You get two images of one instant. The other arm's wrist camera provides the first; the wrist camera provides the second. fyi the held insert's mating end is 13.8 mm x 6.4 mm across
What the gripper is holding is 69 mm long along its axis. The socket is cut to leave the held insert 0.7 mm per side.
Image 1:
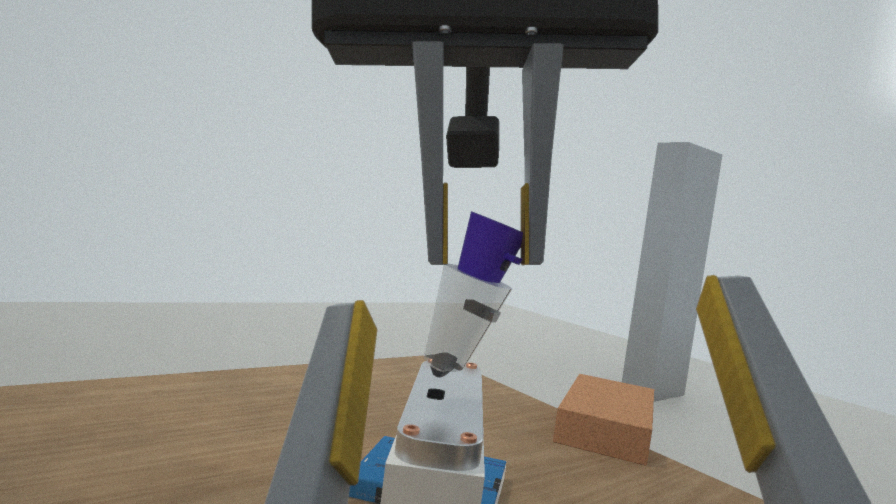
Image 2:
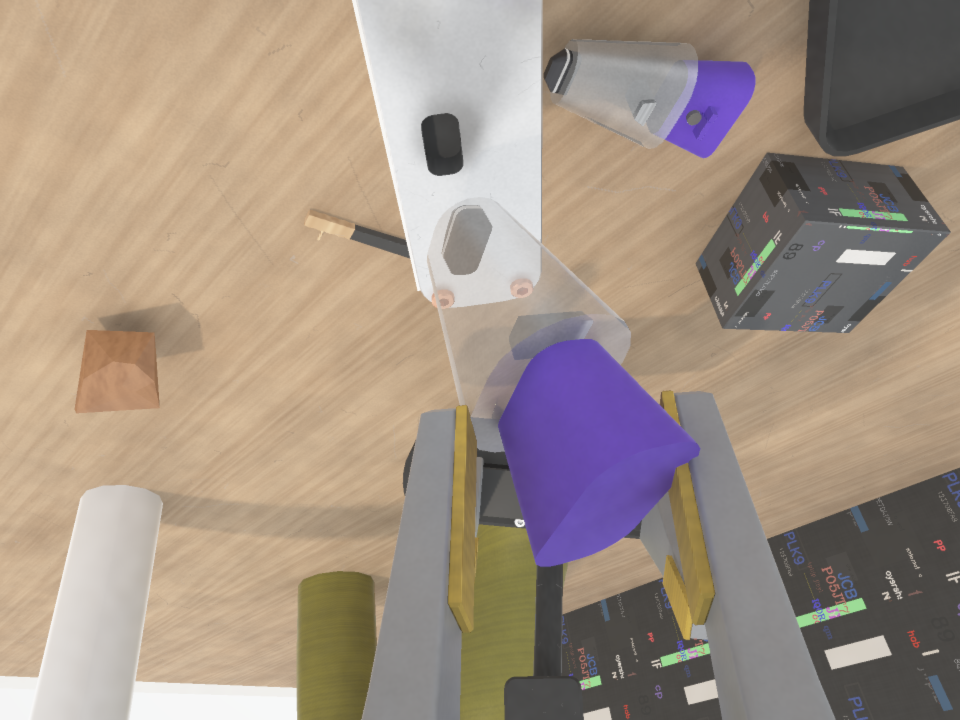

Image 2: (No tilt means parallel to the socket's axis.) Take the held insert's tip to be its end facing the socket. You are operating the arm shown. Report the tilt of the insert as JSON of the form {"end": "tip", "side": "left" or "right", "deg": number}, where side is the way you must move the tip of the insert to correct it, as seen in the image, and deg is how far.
{"end": "tip", "side": "right", "deg": 14.6}

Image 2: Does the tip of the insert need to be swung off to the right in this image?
Yes.

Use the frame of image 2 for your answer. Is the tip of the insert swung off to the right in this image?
No.

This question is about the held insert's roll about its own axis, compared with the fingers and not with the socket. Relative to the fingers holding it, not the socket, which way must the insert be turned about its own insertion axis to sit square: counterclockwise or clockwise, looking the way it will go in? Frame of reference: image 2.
Counterclockwise

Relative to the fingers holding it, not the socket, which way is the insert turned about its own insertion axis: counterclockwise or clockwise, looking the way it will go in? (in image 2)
Clockwise

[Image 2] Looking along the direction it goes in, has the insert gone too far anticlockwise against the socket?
No

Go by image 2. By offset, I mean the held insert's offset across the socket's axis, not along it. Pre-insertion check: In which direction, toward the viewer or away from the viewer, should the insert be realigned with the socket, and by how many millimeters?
Toward the viewer, 10.4 mm

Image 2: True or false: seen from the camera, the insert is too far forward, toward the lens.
False
